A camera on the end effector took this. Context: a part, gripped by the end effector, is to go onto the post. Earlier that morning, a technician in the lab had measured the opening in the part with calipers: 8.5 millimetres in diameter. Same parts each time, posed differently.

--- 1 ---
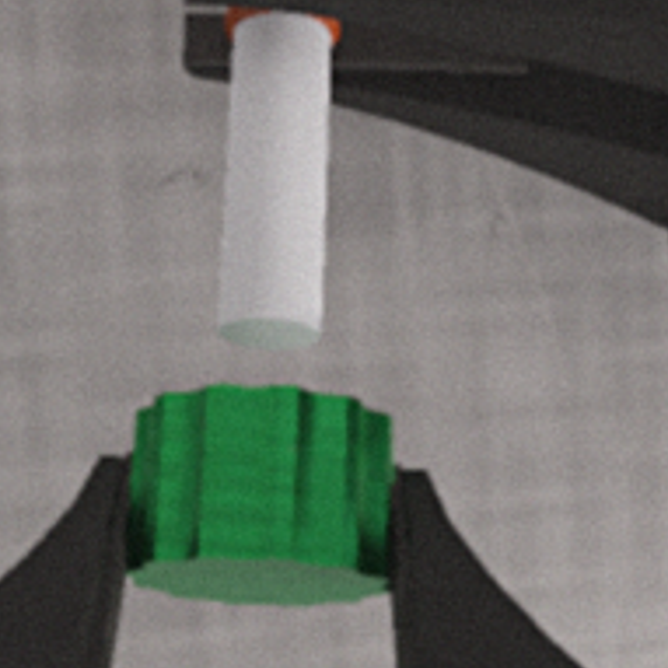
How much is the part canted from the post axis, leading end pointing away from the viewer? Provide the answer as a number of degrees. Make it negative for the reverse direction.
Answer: 2.0
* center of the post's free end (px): (269, 334)
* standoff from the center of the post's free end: 7 mm

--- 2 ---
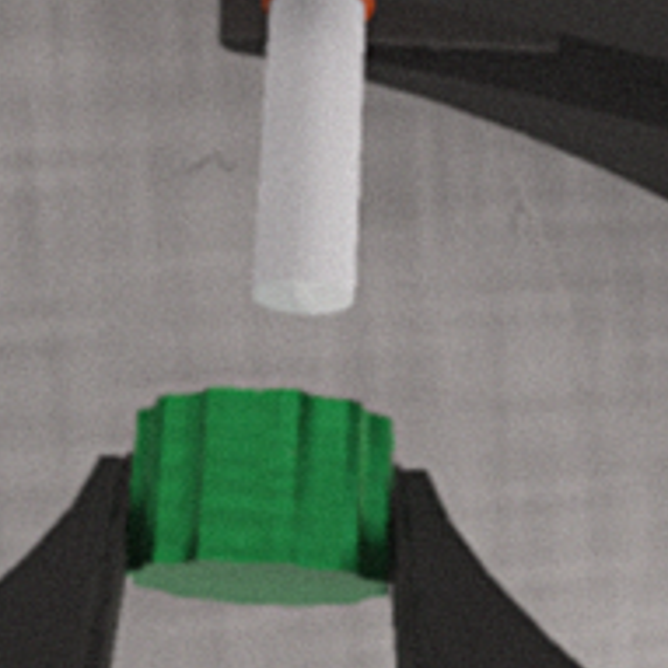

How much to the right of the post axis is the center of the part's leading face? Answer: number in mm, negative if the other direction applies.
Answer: -2

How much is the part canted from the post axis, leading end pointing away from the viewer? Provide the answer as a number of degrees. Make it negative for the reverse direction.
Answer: 0.0
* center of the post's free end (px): (303, 296)
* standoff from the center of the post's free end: 11 mm

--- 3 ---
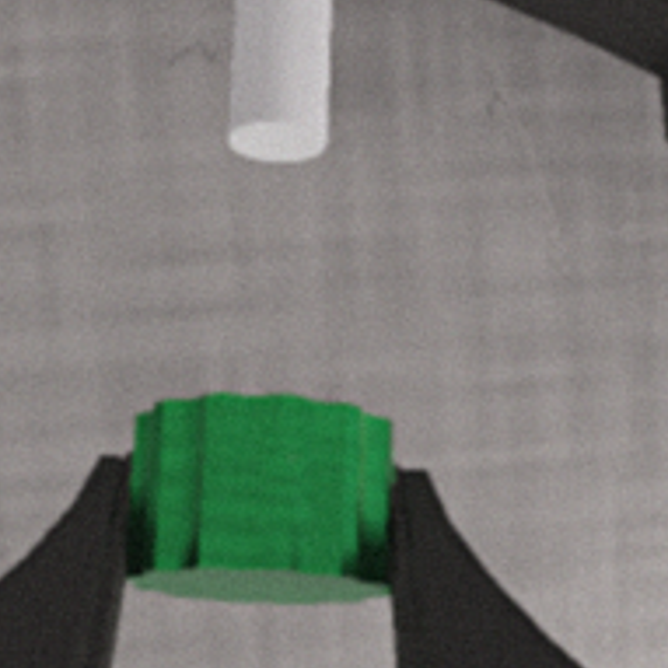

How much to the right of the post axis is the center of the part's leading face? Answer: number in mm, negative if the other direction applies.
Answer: 0

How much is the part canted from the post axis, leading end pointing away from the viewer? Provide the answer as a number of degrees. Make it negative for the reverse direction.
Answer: 0.0
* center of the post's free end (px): (277, 142)
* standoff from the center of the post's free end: 25 mm

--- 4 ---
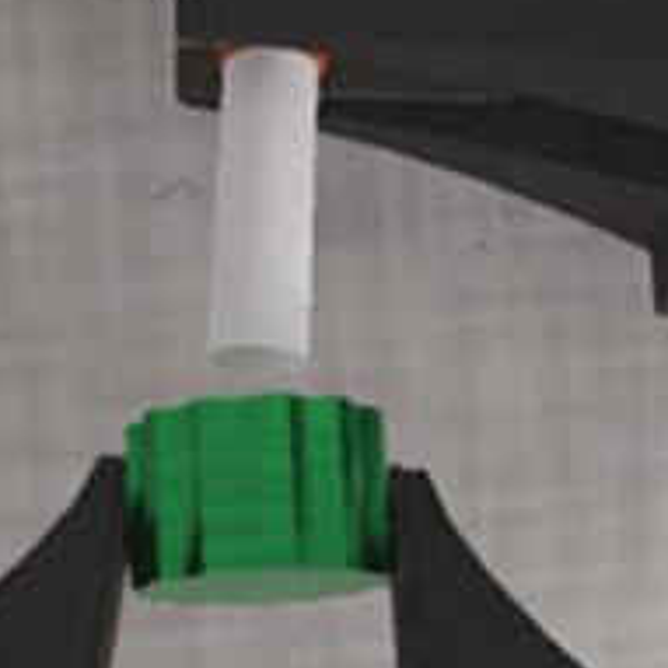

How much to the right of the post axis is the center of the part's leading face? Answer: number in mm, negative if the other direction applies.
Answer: 0

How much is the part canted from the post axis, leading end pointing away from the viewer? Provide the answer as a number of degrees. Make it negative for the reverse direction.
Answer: -0.1
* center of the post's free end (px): (257, 359)
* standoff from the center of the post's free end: 7 mm

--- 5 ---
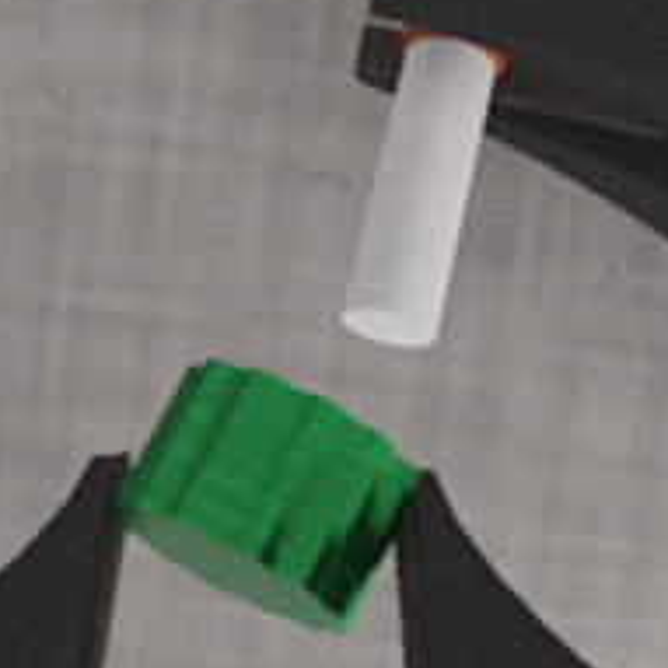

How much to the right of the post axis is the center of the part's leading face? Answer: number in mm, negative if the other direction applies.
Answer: -5

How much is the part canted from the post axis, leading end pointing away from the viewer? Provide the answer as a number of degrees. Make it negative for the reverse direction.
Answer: 1.3
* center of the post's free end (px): (388, 328)
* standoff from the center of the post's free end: 13 mm

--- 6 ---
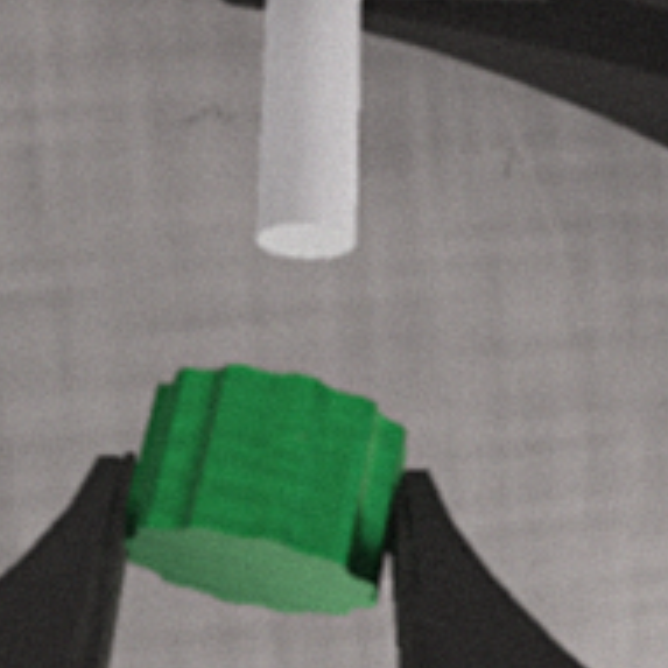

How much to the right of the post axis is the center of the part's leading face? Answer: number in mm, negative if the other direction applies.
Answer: -1

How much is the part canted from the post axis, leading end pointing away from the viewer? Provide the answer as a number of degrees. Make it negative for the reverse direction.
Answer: 7.3
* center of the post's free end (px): (306, 241)
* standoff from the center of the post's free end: 16 mm

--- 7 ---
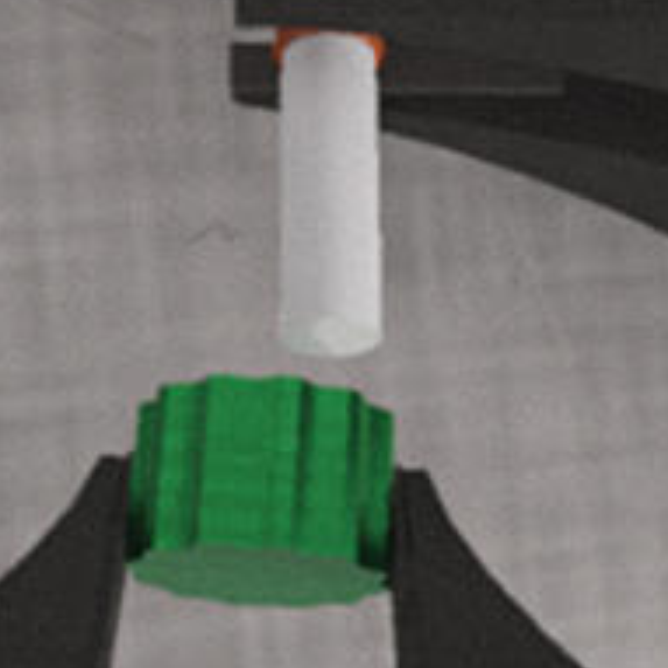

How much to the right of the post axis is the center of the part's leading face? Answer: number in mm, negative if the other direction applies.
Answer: -5

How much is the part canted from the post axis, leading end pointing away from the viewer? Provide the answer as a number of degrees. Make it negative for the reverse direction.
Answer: 0.0
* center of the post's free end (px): (330, 337)
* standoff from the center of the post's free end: 7 mm

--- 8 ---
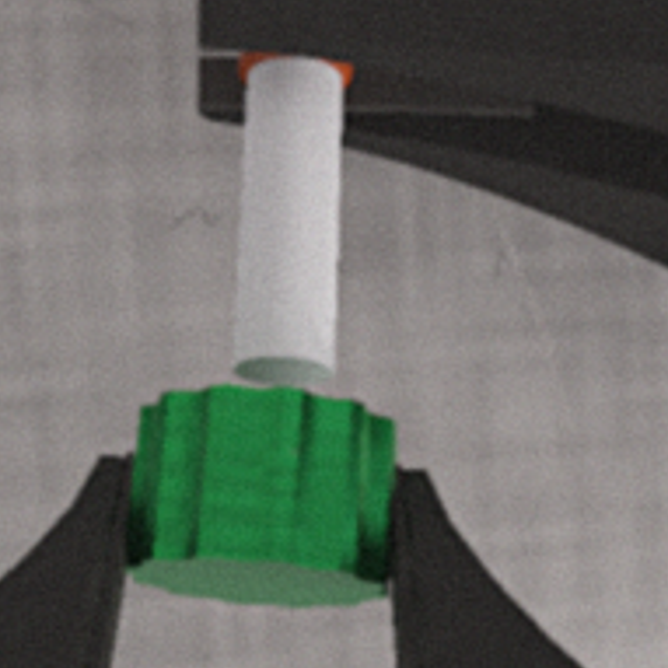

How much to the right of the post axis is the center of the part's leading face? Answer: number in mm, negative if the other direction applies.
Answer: -1

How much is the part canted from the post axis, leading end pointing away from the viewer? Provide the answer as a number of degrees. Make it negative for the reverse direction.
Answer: 0.0
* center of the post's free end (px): (283, 371)
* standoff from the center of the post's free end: 5 mm
